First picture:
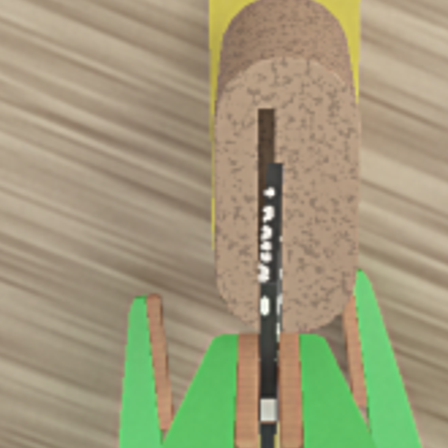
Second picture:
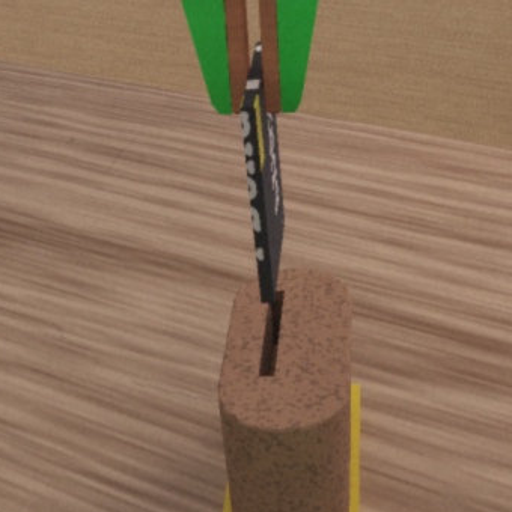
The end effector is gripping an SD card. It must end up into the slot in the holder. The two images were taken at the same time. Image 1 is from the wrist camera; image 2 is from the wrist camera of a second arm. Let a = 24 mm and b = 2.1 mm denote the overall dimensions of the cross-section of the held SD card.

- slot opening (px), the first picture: x=266, y=186
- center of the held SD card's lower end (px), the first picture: x=275, y=243
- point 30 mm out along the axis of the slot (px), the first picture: x=266, y=290
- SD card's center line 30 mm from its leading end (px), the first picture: x=268, y=366
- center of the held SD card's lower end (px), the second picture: x=273, y=261
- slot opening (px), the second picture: x=272, y=331
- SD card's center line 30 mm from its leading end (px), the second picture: x=257, y=85
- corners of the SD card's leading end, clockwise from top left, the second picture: x=273, y=223, x=285, y=223, x=274, y=304, x=261, y=304
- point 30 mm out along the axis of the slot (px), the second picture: x=262, y=176
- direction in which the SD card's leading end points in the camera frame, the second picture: [0.10, 0.78, 0.62]
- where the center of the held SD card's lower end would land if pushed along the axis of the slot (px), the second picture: x=278, y=335
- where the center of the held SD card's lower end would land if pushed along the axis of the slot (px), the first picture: x=274, y=193
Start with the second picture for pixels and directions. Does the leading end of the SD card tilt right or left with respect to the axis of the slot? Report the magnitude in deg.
right, 2 degrees
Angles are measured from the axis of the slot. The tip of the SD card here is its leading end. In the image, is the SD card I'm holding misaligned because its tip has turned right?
Yes
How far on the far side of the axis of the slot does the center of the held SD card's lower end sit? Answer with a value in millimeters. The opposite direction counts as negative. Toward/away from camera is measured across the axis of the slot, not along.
-1.3
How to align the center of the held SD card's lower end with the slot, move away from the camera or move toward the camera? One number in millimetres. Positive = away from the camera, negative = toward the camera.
1.3
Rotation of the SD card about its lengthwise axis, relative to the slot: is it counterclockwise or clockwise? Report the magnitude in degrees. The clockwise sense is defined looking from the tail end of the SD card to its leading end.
0 degrees
